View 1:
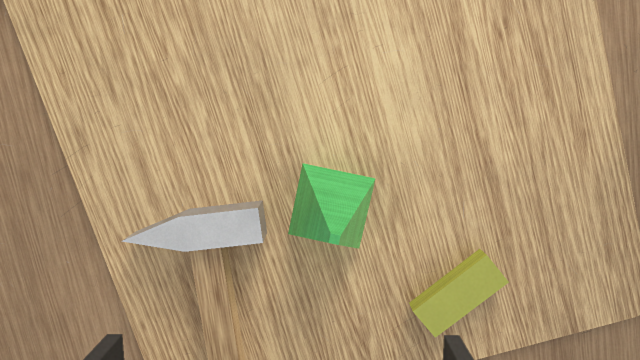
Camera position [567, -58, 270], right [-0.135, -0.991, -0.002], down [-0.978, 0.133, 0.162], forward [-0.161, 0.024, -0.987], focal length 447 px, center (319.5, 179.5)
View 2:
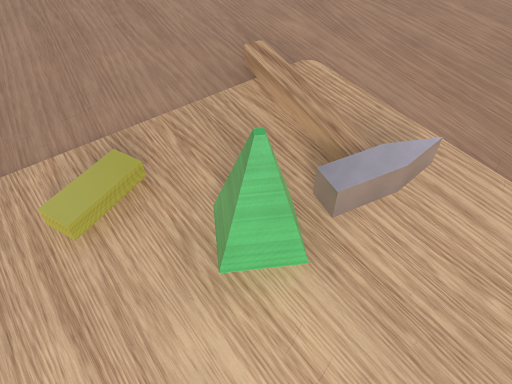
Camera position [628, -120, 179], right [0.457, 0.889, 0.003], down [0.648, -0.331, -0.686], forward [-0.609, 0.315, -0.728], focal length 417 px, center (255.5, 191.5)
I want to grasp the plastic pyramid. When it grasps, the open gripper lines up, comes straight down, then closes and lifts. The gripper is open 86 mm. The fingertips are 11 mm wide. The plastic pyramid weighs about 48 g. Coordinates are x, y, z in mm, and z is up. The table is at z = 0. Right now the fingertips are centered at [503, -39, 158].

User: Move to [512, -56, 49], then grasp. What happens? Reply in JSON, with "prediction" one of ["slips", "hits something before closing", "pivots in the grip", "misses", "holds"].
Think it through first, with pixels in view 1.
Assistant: Open fingertips: [248, 214] and [417, 215]
Their height above the table: 49 mm
Way in: clear.
The fingers overlap it by 20 mm from their tips.
Width at the pads: 16 mm
Once gripped, the pads press on it about 20° from head-on.
Weight: about 48 g
Center of mass: [332, 213], 5 mm horizontally from the middle of where it's gripped
The pads can hold that.
Answer: {"prediction": "holds"}

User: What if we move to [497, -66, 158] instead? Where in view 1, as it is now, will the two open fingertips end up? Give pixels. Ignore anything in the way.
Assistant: [228, 358] and [543, 359]

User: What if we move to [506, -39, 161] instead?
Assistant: [117, 347] and [444, 348]

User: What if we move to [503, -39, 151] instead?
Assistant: [136, 336] and [435, 337]

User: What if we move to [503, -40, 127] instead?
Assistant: [168, 301] and [421, 301]

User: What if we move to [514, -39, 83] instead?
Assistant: [194, 234] and [393, 234]

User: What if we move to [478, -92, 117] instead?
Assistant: [329, 334] and [562, 335]
